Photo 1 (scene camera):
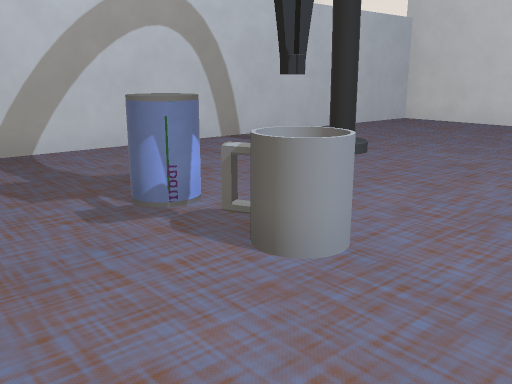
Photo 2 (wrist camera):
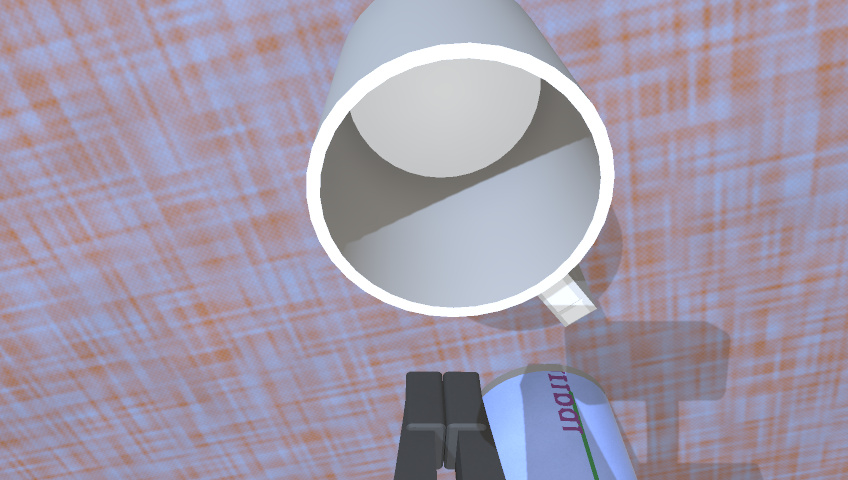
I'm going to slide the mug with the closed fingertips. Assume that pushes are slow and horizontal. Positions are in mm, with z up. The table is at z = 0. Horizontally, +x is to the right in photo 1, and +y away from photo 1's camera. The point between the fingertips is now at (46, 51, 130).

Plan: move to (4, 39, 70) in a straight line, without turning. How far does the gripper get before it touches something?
About 52 mm
